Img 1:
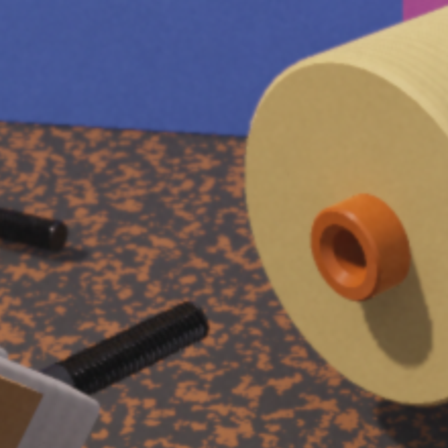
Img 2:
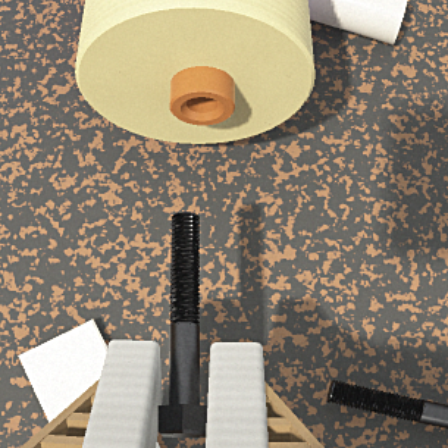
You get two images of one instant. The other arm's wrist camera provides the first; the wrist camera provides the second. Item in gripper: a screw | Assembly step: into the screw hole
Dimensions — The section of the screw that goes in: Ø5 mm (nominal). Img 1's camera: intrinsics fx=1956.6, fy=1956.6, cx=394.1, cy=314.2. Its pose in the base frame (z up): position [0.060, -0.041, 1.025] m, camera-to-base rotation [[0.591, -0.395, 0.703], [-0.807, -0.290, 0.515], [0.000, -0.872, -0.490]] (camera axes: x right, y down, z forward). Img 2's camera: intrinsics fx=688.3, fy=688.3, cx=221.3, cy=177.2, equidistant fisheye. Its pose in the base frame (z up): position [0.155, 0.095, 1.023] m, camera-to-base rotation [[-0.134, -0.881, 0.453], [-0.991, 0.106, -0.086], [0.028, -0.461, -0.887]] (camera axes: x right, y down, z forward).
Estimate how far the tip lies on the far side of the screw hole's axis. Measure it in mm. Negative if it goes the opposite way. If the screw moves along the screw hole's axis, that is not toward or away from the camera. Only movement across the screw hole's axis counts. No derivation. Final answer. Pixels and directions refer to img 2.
1
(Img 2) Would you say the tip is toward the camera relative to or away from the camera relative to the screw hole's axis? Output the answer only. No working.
away
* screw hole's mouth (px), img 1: x=343, y=255
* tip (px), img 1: x=196, y=320
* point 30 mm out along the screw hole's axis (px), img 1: x=148, y=346
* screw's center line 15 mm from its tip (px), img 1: x=92, y=369
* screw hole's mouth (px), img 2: x=202, y=109
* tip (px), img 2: x=185, y=216
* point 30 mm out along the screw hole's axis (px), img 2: x=199, y=263
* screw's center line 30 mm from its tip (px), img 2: x=184, y=392
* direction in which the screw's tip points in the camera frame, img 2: [-0.01, -0.89, 0.46]
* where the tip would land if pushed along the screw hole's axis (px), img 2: x=188, y=112
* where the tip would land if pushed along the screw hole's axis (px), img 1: x=328, y=258
